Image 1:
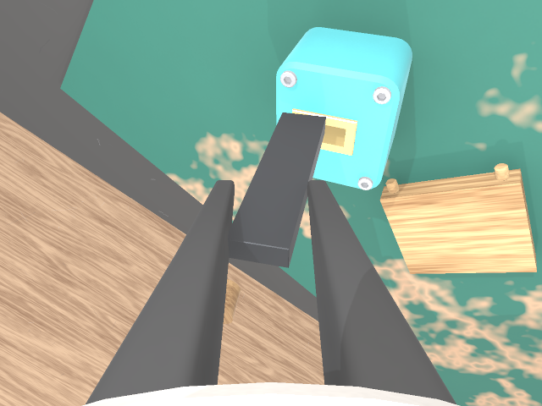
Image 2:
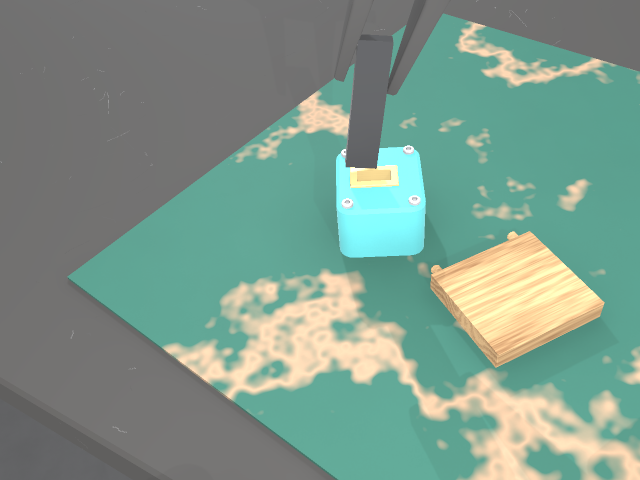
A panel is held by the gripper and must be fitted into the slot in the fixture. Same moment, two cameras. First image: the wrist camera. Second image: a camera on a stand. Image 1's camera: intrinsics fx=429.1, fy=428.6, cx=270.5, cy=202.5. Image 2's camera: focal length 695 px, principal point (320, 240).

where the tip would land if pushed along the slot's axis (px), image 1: (306, 118)
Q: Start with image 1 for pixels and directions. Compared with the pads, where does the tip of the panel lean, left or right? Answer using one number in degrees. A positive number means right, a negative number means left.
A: 13.0
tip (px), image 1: (303, 122)
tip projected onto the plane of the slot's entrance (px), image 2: (360, 169)
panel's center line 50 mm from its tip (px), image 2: (371, 72)
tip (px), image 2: (360, 164)
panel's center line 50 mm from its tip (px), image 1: (272, 210)
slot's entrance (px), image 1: (322, 133)
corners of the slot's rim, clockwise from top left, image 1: (300, 120), (346, 129), (343, 147), (299, 137)
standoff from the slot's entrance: 3.0 mm
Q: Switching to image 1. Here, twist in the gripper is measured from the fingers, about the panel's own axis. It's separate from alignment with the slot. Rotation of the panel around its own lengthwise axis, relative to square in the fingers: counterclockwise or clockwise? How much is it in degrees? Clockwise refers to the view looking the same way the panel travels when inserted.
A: counterclockwise, 0.1°
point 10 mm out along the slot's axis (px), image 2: (373, 159)
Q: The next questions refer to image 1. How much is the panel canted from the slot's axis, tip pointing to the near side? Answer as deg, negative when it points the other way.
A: -8.1
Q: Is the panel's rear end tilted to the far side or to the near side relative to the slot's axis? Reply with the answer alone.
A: near side
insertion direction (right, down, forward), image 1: [0.36, -0.66, 0.66]
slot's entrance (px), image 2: (374, 175)
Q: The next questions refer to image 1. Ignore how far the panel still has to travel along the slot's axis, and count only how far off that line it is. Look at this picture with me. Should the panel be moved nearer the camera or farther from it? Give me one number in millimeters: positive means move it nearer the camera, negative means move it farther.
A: -2.7 mm
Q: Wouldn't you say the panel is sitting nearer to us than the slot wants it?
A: Yes
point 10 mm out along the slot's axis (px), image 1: (314, 149)
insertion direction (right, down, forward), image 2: [0.08, 0.70, 0.71]
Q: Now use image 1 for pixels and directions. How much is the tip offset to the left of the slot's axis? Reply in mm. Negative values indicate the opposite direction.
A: 7.7
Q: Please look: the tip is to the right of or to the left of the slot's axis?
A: left
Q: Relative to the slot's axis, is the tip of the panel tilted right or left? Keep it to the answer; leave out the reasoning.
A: left
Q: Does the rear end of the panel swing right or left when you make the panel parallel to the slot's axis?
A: left
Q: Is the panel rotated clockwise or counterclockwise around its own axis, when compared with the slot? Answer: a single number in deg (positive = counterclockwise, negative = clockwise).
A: 1.0
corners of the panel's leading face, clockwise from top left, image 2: (345, 160), (375, 161), (376, 169), (345, 167)
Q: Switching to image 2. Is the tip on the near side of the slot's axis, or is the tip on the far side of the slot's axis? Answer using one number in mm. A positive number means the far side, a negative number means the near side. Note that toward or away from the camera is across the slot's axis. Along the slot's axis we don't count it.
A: 5.2
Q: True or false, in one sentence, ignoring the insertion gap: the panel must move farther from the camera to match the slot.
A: False, it must not move farther from the camera.
